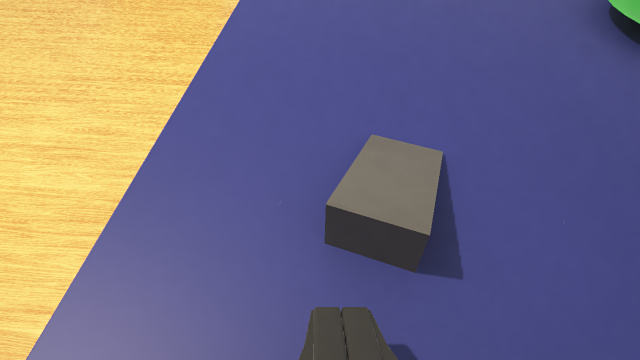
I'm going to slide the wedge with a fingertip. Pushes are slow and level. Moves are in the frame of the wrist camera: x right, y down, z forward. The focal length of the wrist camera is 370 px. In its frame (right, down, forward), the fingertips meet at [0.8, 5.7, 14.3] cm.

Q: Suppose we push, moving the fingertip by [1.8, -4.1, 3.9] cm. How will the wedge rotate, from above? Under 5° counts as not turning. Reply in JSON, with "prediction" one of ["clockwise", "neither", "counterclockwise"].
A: {"prediction": "neither"}
